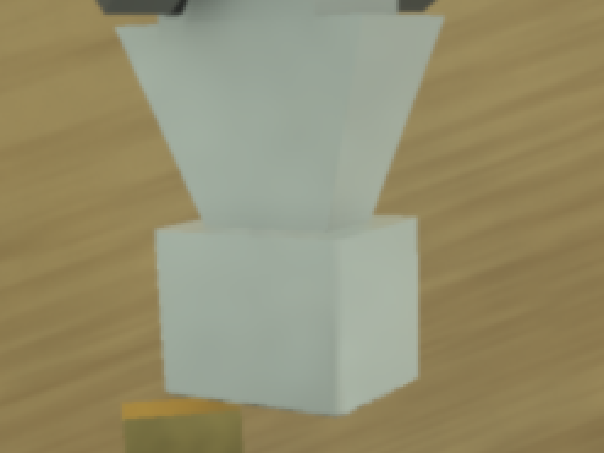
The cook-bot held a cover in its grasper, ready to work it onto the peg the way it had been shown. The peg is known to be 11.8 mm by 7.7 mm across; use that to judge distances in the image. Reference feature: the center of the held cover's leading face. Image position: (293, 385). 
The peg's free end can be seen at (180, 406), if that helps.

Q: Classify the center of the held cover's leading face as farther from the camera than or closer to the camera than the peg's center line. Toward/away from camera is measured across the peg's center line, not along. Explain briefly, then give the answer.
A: Leading end at (293, 385), peg at (180, 406)
Gap along the axis ≈ 2.3 mm
Pushed straight on, it lands at (294, 407)
Its miss has a component of 6.6 px closer to the camera
Scale that way ≈ 2.13 px/mm
Offset = 6.6 / 2.13 = 3.1 mm
Final answer: closer
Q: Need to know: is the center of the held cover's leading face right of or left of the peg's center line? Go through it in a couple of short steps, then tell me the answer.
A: Leading end at (293, 385), peg at (180, 406)
Gap along the axis ≈ 2.3 mm
Pushed straight on, it lands at (294, 407)
Its miss has a component of 114.0 px right
Scale that way ≈ 9.82 px/mm
Offset = 114.0 / 9.82 = 11.6 mm
Final answer: right
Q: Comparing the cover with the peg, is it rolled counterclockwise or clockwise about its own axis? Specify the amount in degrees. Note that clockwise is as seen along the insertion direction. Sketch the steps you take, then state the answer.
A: Across its leading end, its midline runs from (209, 374) to (384, 396)
Matched to the peg, that would run from (190, 393) to (393, 377)
So it's rolled about 41° clockwise
Final answer: clockwise, 41 degrees
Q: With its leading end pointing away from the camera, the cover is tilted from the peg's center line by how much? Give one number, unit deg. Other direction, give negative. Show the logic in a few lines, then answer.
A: If it were straight, the cover would be seen about 78° from end-on
It's seen about 75° from end-on
Its rear end leans 78 - 75 = 3° closer to the camera, so its leading end points farther from the camera
Final answer: 3
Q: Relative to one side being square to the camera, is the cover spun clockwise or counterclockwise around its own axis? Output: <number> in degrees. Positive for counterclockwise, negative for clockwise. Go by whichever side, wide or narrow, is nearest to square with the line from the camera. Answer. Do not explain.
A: -33
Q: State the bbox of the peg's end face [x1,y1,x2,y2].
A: [121, 395, 241, 419]
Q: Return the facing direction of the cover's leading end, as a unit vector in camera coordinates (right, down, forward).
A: [0.03, 0.96, 0.29]
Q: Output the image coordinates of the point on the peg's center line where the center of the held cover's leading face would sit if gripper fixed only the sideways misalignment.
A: (178, 384)
